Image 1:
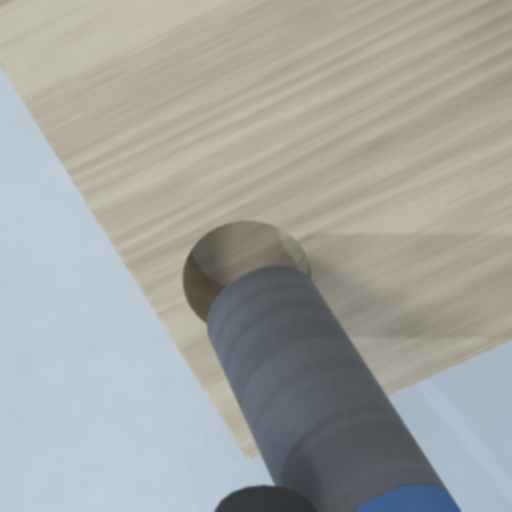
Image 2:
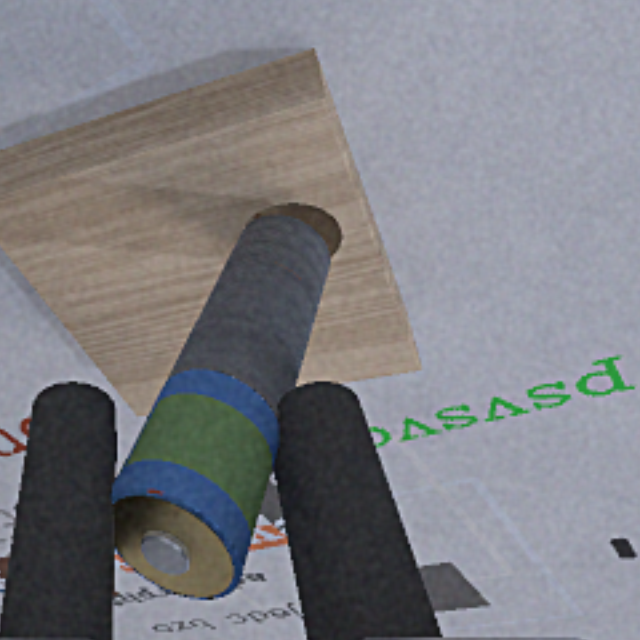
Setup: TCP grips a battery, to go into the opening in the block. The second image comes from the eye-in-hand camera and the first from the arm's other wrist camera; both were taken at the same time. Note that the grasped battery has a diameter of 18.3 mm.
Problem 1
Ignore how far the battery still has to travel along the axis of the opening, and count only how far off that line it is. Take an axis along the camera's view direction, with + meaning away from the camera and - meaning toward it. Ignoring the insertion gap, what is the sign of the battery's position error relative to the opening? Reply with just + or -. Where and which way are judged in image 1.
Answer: +

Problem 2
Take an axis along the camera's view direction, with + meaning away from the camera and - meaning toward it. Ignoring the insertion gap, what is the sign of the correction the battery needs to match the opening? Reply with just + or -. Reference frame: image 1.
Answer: -

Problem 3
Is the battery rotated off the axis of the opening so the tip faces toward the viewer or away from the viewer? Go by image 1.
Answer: Toward

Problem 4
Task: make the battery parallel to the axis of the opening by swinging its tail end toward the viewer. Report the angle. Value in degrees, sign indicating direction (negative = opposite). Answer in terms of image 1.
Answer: +11

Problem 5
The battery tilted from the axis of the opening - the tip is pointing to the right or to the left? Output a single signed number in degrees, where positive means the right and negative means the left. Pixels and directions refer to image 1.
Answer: -19

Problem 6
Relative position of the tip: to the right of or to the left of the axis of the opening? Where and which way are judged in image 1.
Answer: Right
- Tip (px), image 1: x=262, y=312
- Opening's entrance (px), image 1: x=247, y=279
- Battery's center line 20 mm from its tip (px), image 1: x=310, y=400
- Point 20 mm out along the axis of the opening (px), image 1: x=246, y=344
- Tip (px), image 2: x=283, y=253
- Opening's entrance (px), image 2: x=290, y=239
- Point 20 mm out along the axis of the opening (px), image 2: x=300, y=318
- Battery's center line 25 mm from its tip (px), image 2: x=251, y=334
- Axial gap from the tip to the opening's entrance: 6.5 mm
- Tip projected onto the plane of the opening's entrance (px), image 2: x=280, y=230
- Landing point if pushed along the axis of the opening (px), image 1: x=262, y=293

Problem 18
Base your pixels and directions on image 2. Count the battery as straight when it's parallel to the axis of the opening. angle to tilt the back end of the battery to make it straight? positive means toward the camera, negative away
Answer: -15°

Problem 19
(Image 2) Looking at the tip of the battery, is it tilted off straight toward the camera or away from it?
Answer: Away

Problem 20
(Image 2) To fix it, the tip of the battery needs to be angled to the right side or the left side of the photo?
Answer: It needs to be angled to the left side.

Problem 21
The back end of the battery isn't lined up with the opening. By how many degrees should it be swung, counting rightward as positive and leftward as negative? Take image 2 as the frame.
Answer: +15°
